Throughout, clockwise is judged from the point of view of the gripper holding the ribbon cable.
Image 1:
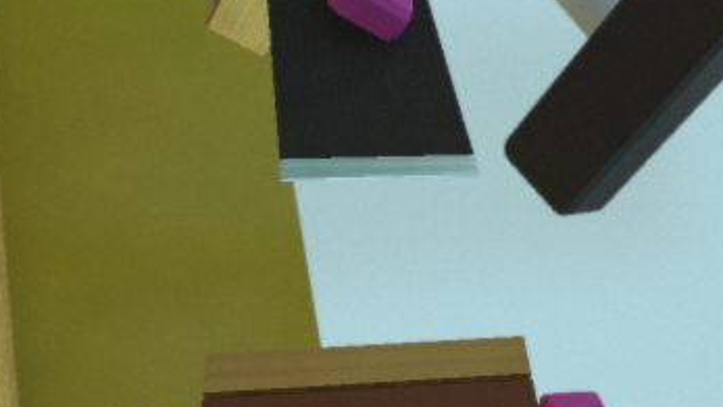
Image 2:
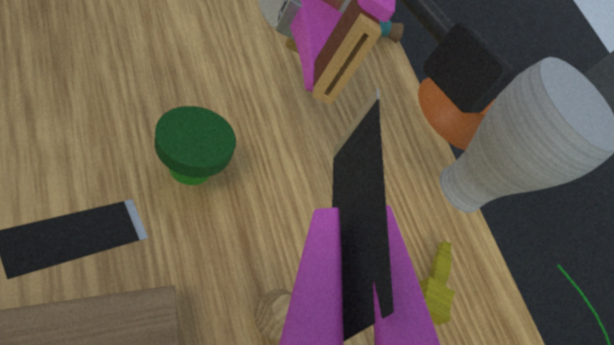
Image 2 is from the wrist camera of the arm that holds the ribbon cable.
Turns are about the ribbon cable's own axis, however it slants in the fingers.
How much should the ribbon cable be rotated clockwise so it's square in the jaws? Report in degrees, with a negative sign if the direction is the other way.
-29.6
